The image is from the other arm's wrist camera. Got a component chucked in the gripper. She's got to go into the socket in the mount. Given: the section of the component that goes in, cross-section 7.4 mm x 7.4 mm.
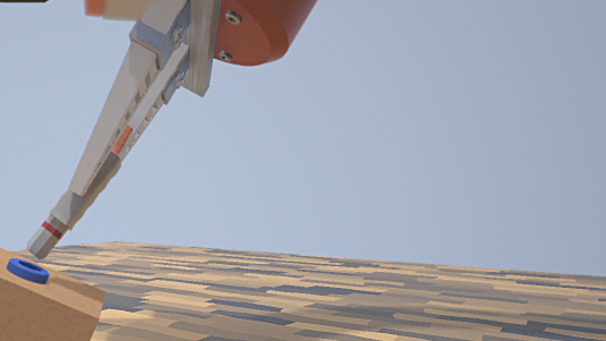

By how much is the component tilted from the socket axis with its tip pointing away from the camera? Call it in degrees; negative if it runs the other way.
-7.6
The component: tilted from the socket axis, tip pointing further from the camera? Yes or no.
No
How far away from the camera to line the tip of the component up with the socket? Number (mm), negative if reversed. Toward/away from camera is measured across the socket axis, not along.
-2.4
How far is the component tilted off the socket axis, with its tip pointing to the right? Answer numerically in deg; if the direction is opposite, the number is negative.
-16.8
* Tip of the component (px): [33, 254]
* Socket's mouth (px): [30, 266]
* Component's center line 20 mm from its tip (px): [70, 207]
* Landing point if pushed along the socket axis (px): [29, 264]
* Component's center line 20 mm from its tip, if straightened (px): [55, 198]
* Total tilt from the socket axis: 18.4 degrees
